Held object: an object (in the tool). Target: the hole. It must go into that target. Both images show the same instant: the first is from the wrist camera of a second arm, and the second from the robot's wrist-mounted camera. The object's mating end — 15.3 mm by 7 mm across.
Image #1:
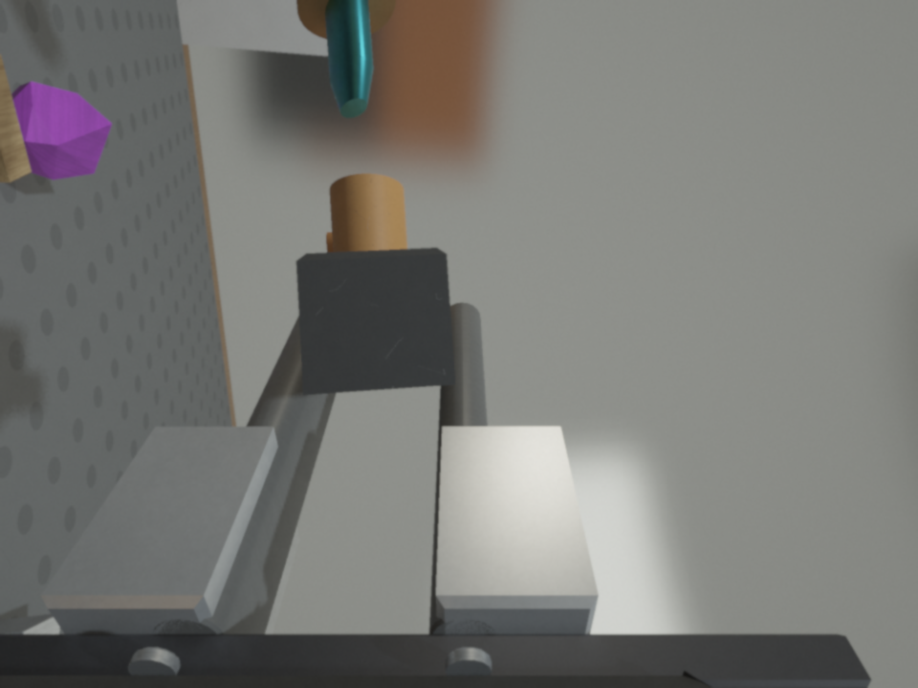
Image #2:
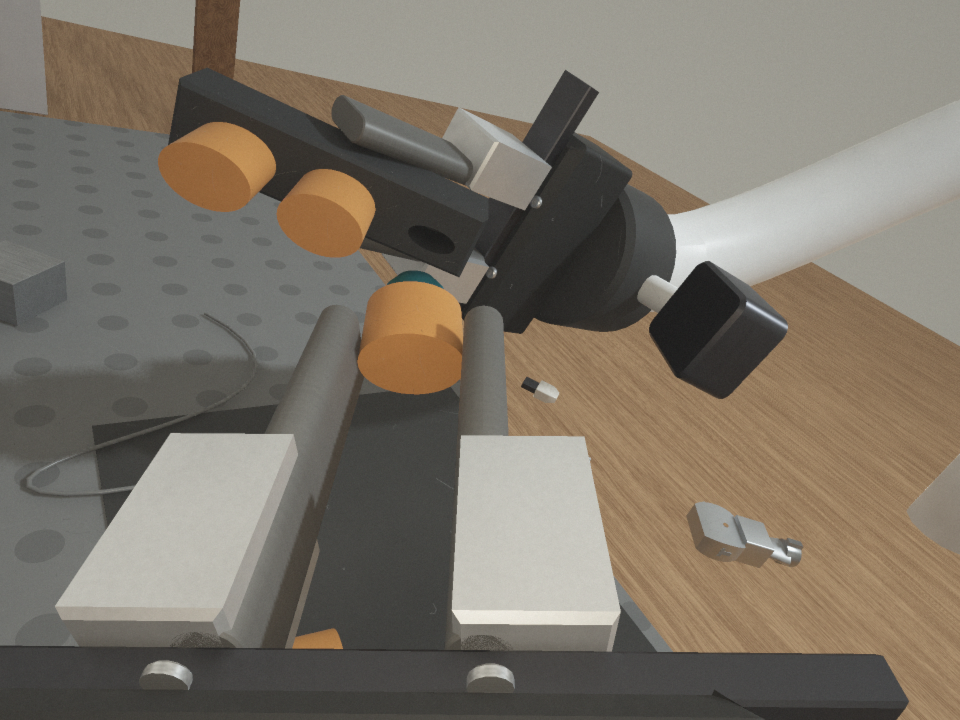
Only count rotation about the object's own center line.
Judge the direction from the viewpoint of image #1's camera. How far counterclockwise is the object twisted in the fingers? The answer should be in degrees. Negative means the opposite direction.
8
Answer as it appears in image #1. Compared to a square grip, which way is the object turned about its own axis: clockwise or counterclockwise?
Counterclockwise
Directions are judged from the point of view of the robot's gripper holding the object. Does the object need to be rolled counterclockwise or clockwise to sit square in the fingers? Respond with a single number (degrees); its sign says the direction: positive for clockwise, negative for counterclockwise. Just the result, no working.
-8
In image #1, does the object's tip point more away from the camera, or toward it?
Toward
